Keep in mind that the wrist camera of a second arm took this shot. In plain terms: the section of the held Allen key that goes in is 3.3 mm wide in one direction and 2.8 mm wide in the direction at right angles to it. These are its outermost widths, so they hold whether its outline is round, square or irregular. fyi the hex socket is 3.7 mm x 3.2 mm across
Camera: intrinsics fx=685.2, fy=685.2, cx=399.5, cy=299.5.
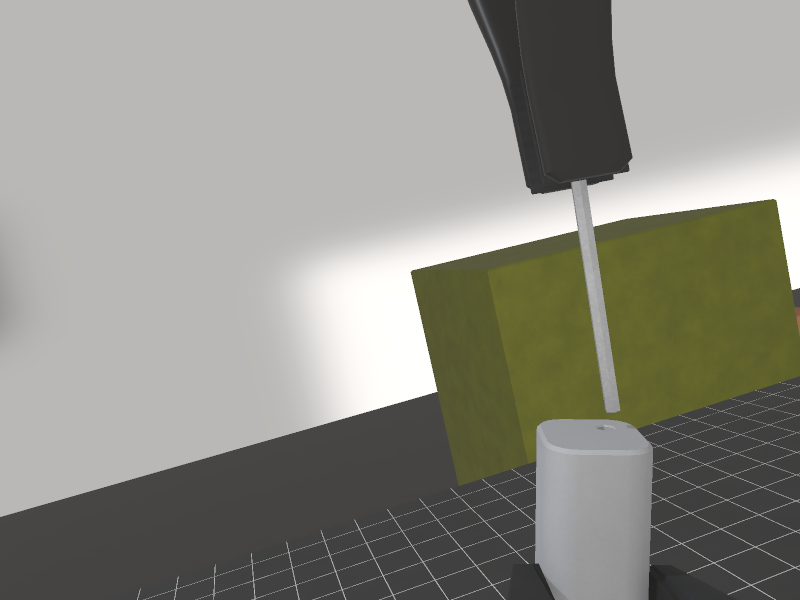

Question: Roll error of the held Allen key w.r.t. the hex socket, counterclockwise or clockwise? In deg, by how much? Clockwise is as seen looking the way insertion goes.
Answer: Can't tell exactly from this view: probably between 22° clockwise and 7° counterclockwise. A closer look or another angle would help.
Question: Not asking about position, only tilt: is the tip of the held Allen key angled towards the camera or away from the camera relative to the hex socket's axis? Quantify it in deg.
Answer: 6° away
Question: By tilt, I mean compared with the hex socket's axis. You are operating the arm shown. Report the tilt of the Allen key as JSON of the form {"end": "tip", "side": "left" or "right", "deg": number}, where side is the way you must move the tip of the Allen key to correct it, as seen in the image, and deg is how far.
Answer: {"end": "tip", "side": "left", "deg": 9}
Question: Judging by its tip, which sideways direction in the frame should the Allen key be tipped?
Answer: Left
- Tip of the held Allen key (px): (612, 410)
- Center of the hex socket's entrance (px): (605, 427)
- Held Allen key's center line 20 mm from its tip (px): (599, 319)
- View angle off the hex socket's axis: 73°
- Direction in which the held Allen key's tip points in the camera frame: [0.19, 0.97, 0.17]
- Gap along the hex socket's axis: 3.7 mm
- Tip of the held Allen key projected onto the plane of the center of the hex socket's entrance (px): (612, 427)
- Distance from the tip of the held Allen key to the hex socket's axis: 1.4 mm
